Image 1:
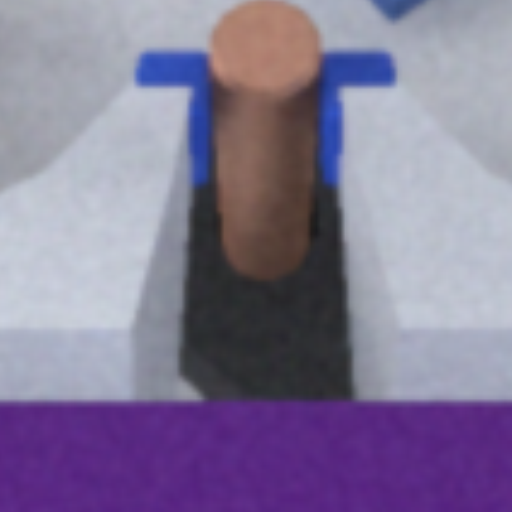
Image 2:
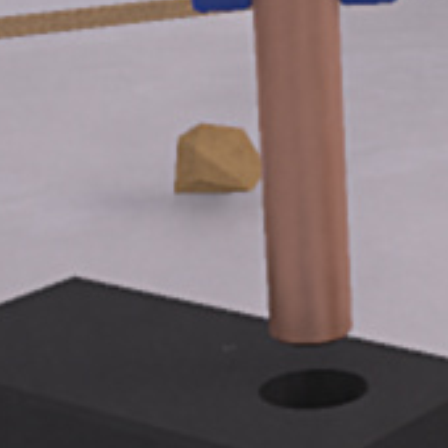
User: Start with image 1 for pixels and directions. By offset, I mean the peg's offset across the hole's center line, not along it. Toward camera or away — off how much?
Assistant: 5.0 mm toward the camera.
